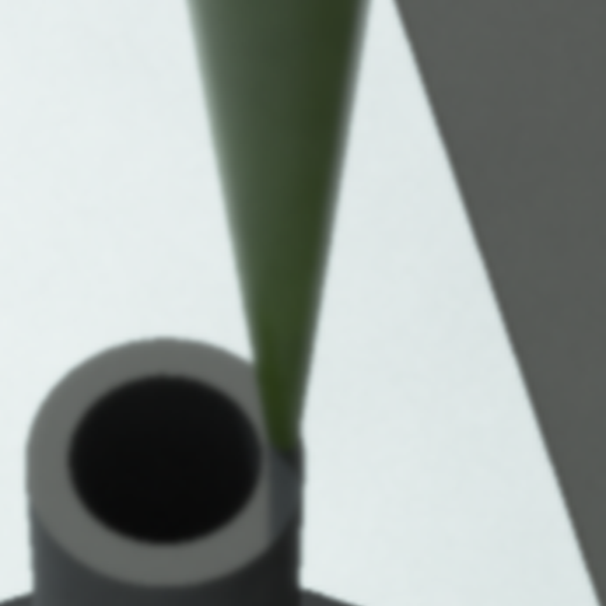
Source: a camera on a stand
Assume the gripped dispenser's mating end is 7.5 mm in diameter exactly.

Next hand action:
Tilt the gripped dispenser's top 8° away from the camera, pivoting on its tip. Move the gripped dispenser 5.0 mm left and 1.1 mm toward the camera. Then slide it straight in.
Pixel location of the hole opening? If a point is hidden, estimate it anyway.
(164, 459)
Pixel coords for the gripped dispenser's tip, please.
(283, 434)
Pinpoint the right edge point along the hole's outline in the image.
(263, 460)
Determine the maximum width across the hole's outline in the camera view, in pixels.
196 px
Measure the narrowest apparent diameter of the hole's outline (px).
172 px
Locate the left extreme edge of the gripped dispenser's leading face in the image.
(265, 434)
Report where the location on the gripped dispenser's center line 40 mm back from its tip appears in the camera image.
(279, 31)
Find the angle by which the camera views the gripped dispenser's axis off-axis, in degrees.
20°
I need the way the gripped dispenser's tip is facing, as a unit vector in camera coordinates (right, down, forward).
[0.07, 0.33, 0.94]
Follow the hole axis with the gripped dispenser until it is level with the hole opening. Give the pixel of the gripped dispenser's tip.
(283, 437)
